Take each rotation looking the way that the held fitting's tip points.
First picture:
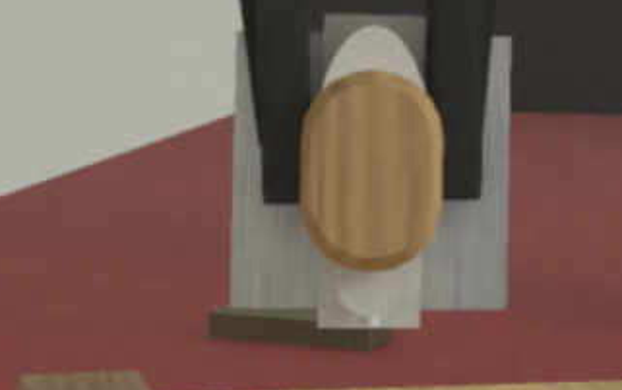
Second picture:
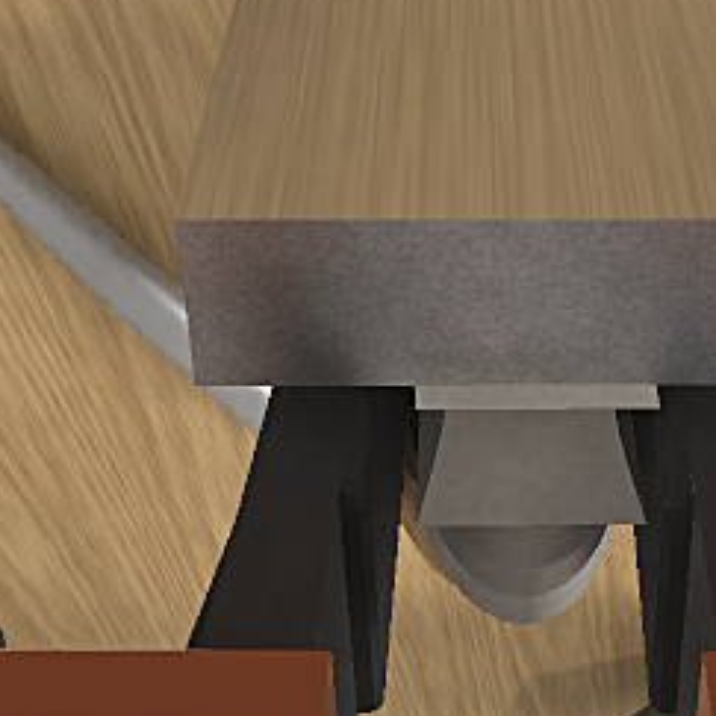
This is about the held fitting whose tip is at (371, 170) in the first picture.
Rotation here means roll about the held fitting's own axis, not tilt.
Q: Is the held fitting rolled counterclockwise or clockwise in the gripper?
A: counterclockwise
